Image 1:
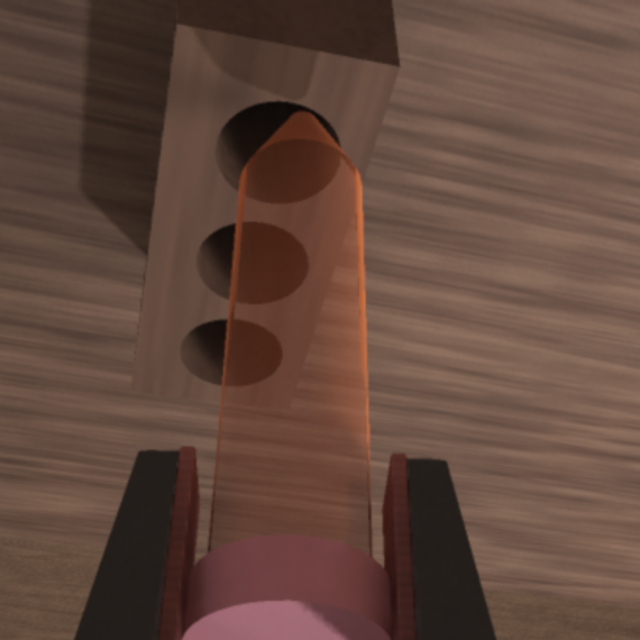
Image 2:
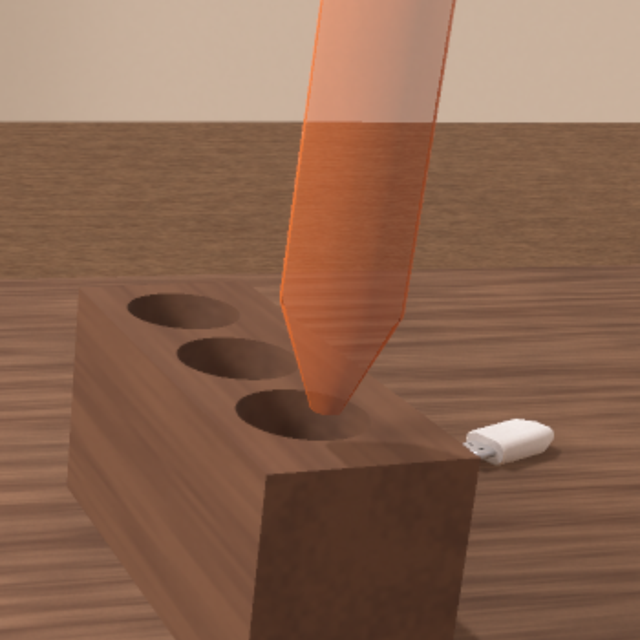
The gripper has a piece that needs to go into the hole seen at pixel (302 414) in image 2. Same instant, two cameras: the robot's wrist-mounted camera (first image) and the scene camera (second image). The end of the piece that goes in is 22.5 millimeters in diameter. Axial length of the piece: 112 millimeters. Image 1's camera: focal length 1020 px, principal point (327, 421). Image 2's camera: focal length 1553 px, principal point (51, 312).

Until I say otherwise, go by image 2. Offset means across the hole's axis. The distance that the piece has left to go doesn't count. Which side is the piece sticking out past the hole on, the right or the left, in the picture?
right
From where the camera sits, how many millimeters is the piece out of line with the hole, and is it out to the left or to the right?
4.2 mm, to the right
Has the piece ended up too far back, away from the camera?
No
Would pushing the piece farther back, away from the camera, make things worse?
No
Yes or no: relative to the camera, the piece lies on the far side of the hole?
No
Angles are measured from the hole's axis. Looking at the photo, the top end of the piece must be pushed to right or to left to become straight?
left
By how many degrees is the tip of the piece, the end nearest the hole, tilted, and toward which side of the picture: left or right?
2° to the left
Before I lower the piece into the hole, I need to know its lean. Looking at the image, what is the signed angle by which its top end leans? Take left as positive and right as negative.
-2°
